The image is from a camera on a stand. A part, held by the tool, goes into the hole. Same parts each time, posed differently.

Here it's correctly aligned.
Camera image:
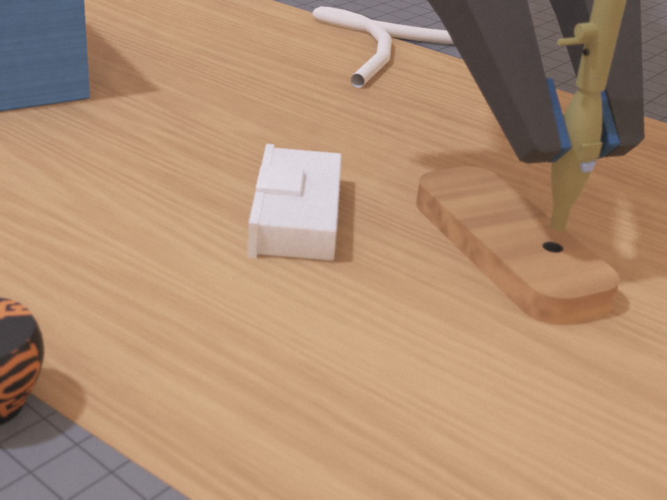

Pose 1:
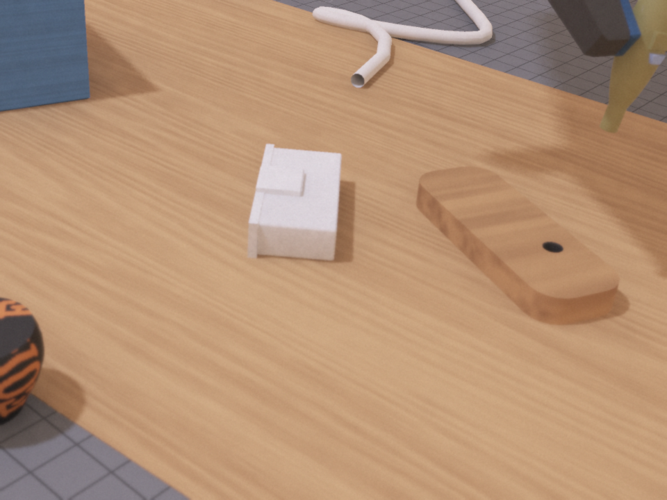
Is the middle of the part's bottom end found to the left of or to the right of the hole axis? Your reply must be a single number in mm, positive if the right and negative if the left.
5.5
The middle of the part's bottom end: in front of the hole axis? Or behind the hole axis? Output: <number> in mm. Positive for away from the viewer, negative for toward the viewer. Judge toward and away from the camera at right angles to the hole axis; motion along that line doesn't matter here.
-0.2
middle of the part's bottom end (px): x=608, y=129
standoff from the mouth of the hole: 30.4 mm

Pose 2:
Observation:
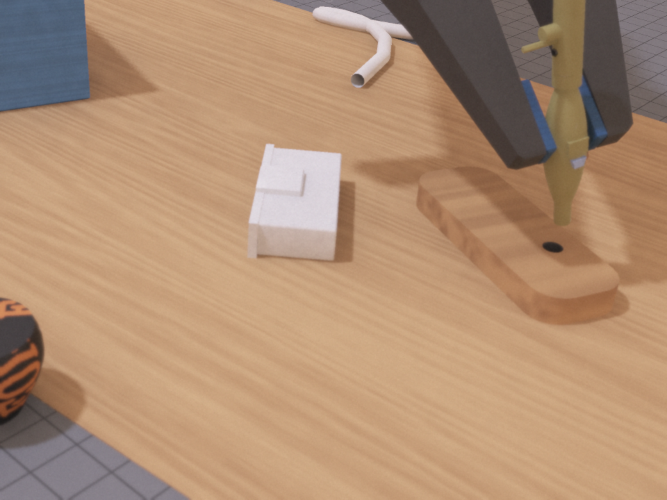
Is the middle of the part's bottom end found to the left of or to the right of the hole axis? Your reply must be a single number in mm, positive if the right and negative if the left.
0.7
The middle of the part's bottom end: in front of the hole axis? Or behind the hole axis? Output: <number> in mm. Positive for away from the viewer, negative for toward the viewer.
-0.9
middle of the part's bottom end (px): x=562, y=221
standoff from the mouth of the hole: 7.4 mm

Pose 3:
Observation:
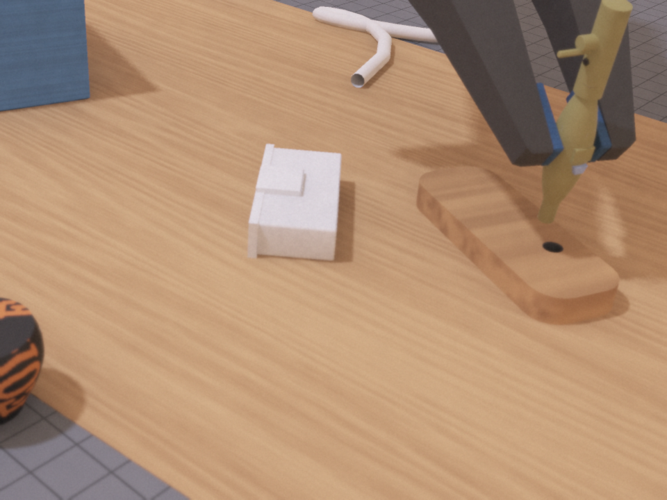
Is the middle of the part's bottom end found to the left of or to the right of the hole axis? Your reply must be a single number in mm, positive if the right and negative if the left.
-3.0
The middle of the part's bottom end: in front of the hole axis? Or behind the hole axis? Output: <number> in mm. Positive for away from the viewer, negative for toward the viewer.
3.4
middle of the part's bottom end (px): x=545, y=218
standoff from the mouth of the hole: 4.9 mm

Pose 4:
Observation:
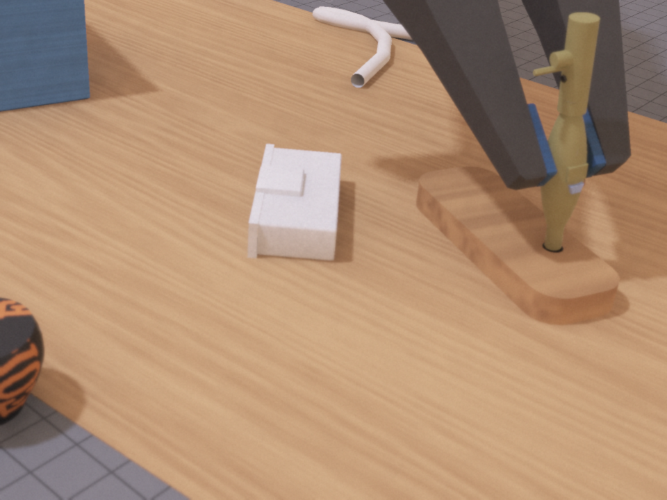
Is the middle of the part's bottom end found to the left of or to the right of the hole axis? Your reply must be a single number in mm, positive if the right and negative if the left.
0.0
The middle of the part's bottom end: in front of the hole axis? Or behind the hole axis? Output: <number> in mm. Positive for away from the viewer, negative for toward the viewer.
0.0
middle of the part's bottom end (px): x=552, y=245
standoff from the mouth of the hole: 0.3 mm

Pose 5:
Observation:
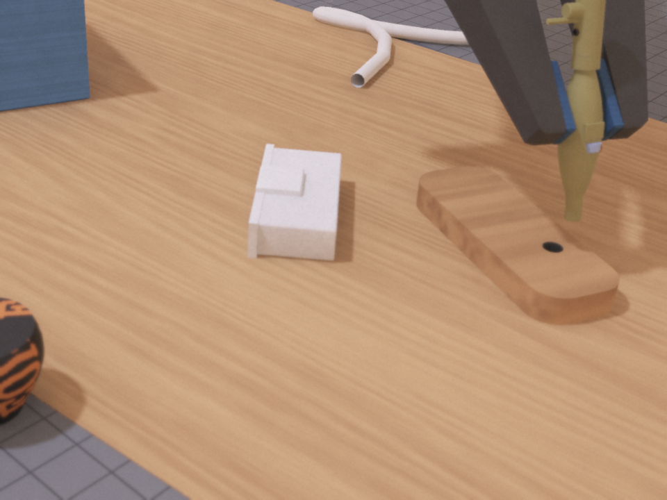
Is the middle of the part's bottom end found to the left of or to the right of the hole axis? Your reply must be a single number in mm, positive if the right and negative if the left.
2.8
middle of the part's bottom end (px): x=572, y=219
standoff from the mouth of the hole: 7.6 mm

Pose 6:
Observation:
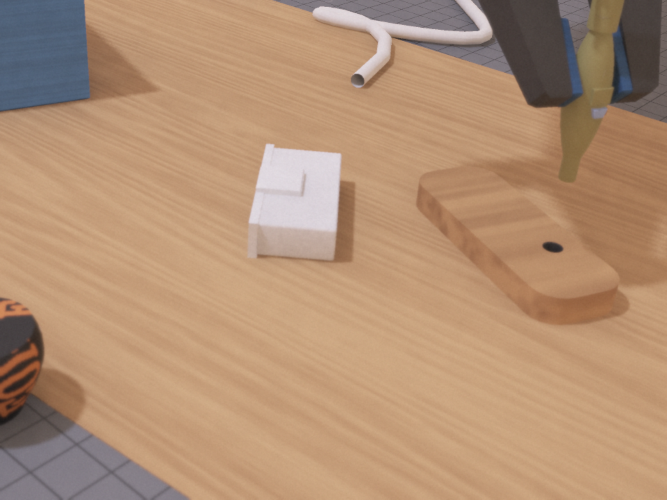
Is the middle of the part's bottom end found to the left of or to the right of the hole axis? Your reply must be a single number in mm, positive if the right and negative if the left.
-0.4
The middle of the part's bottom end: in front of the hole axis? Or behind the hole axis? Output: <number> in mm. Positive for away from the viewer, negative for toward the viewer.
-1.0
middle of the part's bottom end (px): x=566, y=178
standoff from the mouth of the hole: 17.8 mm

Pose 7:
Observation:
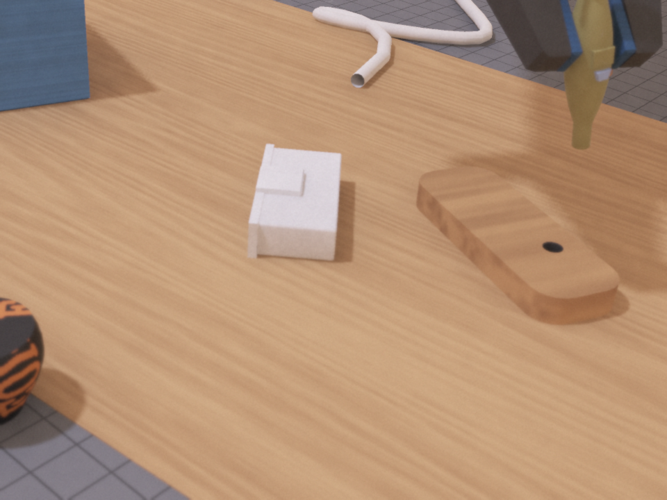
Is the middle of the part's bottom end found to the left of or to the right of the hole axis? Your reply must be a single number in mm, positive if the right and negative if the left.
0.9
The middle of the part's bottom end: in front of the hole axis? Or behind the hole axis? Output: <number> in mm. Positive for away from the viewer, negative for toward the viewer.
-3.4
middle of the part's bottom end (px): x=580, y=145
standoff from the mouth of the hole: 27.0 mm
